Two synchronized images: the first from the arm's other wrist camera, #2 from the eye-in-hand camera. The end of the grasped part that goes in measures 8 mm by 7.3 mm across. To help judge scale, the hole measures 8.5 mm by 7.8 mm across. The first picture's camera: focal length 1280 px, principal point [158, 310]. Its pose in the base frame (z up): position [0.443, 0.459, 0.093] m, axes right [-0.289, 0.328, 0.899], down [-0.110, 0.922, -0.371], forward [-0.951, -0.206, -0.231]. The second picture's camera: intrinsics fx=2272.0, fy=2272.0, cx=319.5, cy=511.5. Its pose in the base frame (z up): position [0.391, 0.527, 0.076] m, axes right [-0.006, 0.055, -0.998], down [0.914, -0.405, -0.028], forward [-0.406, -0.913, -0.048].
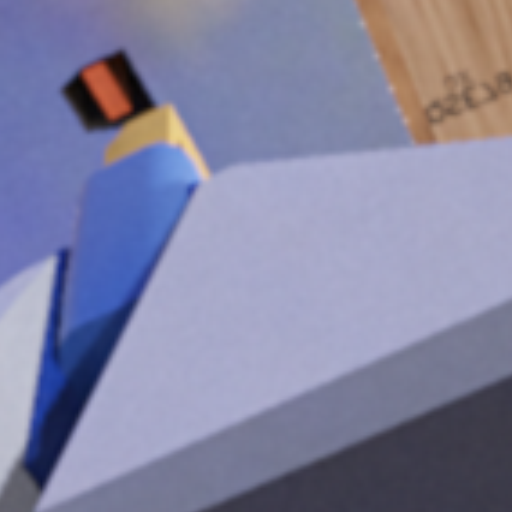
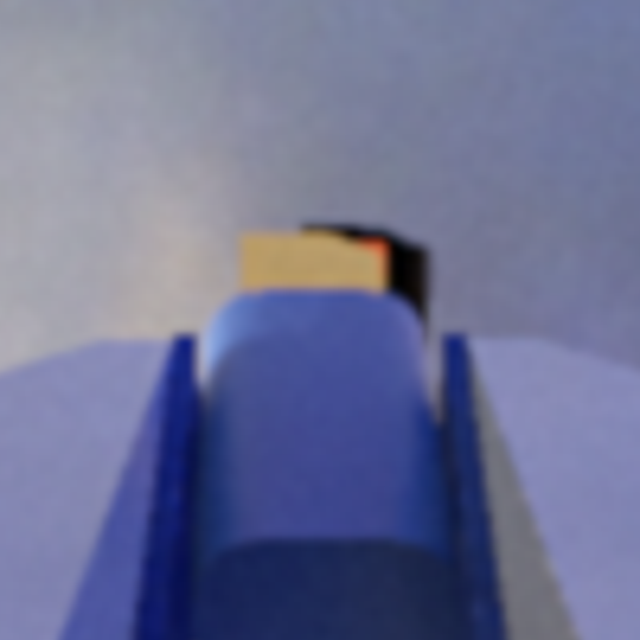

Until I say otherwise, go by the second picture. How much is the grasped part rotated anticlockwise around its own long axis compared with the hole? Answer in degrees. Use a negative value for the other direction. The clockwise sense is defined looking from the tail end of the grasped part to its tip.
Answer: +2
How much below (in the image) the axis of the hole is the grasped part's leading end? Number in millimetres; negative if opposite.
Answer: -1.0
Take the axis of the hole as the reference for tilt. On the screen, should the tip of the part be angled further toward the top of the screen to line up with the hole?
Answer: No
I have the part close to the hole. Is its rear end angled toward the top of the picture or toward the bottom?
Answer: Bottom
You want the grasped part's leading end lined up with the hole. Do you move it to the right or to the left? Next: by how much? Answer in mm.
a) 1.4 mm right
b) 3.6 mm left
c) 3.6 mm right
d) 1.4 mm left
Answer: c
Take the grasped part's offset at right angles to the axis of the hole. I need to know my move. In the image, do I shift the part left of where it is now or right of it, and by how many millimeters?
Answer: Right of it, 3.6 mm
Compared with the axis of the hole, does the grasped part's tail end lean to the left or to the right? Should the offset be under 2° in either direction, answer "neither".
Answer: neither
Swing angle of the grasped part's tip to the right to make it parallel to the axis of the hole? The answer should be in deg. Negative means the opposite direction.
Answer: -1
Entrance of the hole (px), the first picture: [107, 96]
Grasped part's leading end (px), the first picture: [154, 155]
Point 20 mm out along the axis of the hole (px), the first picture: [123, 224]
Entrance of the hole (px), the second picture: [363, 298]
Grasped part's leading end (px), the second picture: [309, 302]
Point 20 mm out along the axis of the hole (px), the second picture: [387, 341]
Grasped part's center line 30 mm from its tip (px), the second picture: [321, 568]
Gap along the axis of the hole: 11.2 mm
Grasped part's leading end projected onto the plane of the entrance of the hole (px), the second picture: [302, 282]
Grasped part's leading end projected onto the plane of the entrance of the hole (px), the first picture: [143, 87]
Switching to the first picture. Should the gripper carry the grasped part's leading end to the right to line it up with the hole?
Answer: No
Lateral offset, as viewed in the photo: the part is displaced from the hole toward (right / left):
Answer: Right
